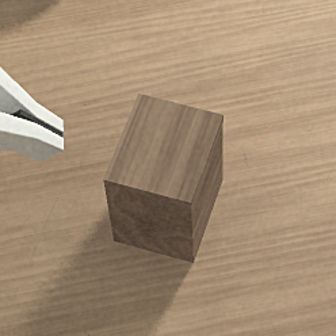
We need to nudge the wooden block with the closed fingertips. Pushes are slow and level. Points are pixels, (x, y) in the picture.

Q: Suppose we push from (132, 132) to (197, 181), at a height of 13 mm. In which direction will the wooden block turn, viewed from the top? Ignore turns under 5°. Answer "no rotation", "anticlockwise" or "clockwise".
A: clockwise
